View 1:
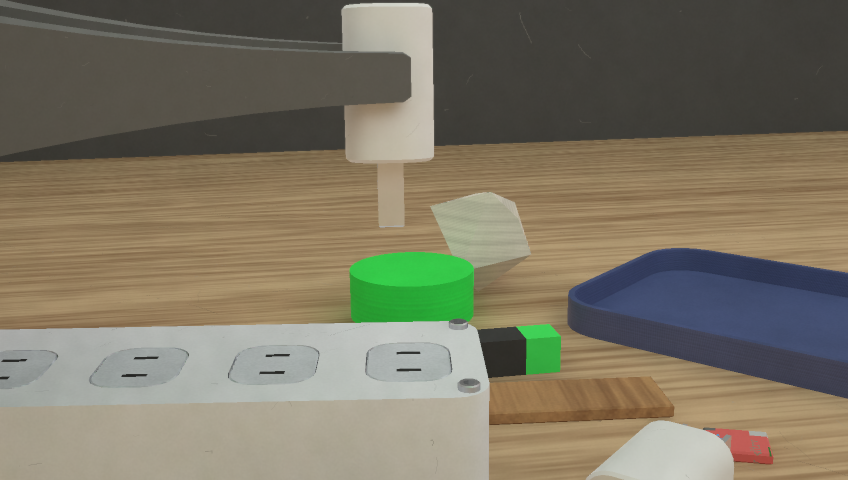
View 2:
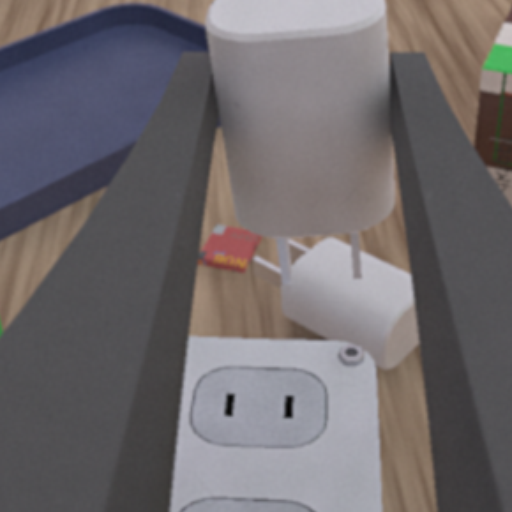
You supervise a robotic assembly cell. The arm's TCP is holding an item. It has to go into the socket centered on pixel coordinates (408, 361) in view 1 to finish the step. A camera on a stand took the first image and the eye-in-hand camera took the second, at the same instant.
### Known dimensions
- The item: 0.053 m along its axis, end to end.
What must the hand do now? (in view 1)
Swing the item's back end 5.0° closer to the camera, pivoting on its leading end. Move the item 3.9 mm right and 12.9 mm farther from the camera. Then push it straight in.
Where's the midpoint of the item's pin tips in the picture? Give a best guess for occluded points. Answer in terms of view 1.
(391, 223)
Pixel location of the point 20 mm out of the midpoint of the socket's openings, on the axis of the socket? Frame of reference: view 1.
(407, 291)
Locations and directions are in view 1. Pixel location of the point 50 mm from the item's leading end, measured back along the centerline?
(386, 19)
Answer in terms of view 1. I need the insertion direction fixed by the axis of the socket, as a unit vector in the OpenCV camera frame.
[0.01, 0.97, 0.25]
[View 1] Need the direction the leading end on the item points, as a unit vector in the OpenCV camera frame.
[0.02, 0.99, 0.16]
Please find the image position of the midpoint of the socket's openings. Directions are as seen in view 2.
(259, 405)
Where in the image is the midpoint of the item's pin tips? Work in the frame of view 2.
(321, 271)
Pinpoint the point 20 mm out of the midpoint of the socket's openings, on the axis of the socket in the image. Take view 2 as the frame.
(256, 341)
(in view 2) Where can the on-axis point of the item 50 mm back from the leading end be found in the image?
(296, 20)
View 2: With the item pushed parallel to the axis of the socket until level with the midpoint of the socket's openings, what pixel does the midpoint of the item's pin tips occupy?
(319, 420)
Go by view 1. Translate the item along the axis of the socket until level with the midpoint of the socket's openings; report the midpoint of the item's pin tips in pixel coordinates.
(394, 379)
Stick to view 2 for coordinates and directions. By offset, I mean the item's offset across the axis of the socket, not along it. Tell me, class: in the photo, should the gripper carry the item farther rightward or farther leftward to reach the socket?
It should carry it farther leftward.
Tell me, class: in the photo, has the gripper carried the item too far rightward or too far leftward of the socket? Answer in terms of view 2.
It has carried it too far rightward.
